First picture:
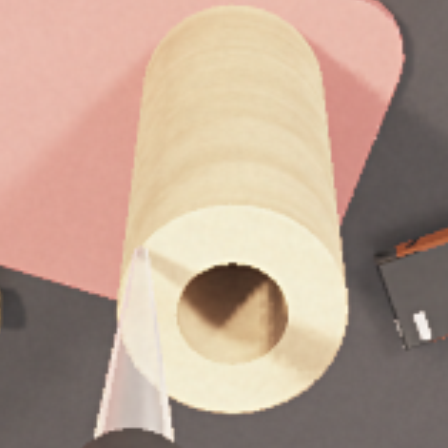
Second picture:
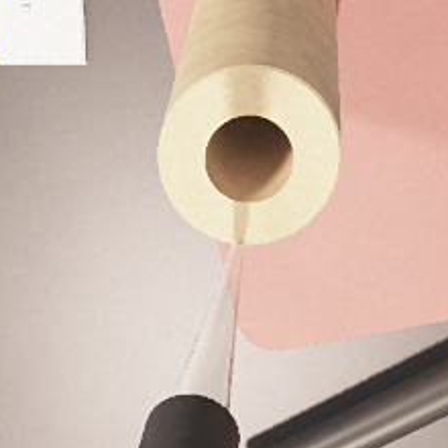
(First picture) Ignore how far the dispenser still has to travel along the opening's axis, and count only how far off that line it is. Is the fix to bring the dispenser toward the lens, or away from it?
Away from the lens, 7.3 mm.
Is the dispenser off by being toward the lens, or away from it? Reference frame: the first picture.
Toward the lens, 7.3 mm.
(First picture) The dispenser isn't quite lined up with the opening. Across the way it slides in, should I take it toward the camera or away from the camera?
away
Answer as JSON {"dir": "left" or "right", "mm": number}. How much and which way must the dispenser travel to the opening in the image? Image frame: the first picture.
{"dir": "right", "mm": 10.9}
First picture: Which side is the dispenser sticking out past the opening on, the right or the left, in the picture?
left
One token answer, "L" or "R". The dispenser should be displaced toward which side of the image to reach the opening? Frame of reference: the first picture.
R
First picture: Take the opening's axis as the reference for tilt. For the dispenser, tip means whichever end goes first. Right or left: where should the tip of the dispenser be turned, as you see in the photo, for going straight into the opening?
right
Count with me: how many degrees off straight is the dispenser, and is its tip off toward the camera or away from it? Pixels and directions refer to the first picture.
2.9 degrees, away from the camera.
